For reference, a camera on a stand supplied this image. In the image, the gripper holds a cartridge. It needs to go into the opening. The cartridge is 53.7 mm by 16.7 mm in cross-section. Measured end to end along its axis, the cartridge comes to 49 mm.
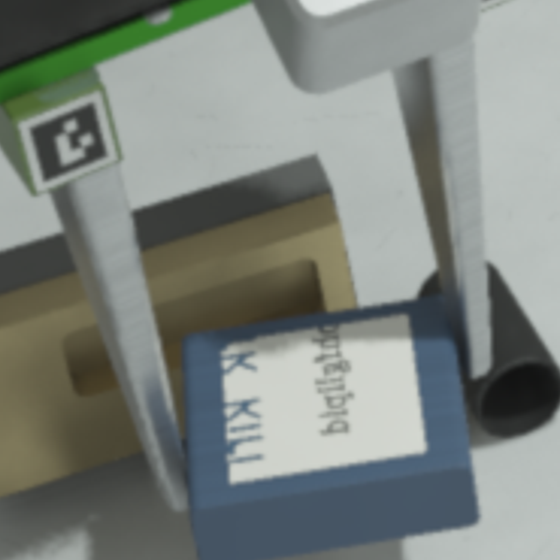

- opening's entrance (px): x=195, y=327
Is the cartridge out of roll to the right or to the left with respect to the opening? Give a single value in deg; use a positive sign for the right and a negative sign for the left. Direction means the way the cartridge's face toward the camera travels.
1.7
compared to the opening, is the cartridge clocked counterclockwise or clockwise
clockwise
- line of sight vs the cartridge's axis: 41.1 deg
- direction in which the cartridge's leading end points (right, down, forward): [-0.13, -0.52, 0.85]
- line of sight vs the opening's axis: 39.8 deg
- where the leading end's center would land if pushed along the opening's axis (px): x=283, y=261
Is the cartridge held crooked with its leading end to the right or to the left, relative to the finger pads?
right
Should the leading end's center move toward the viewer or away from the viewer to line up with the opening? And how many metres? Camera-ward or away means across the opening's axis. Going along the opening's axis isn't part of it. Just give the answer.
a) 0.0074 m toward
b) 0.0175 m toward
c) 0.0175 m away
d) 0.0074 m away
d
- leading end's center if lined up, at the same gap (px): x=228, y=413
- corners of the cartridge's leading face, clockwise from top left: x=182, y=335, x=444, y=293, x=453, y=352, x=194, y=394
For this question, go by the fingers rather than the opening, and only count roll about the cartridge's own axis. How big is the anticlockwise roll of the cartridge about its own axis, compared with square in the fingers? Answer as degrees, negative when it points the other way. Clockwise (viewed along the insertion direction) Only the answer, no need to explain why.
-1.5
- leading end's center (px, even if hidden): x=318, y=344
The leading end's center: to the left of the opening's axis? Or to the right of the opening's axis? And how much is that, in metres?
right, 0.0218 m
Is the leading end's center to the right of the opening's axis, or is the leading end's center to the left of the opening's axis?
right
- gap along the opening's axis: 0.0284 m
